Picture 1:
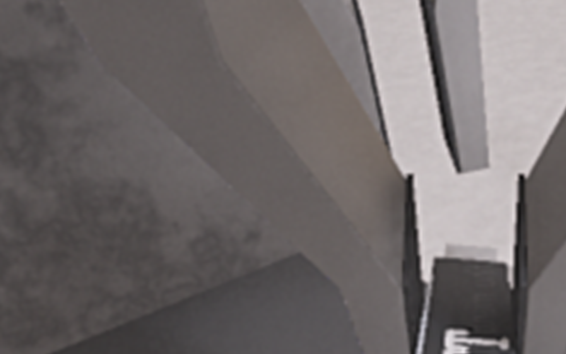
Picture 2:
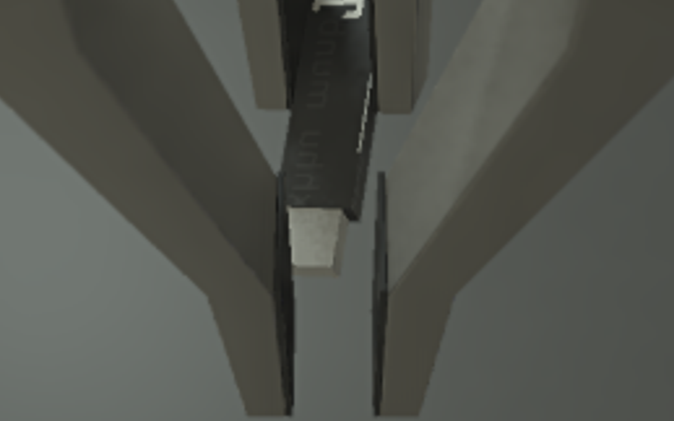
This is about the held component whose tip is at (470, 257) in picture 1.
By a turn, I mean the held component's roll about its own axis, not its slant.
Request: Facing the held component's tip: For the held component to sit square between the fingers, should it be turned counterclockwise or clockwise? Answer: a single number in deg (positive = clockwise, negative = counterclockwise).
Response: 5

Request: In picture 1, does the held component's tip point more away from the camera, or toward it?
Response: away

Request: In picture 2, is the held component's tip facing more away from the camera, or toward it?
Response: toward
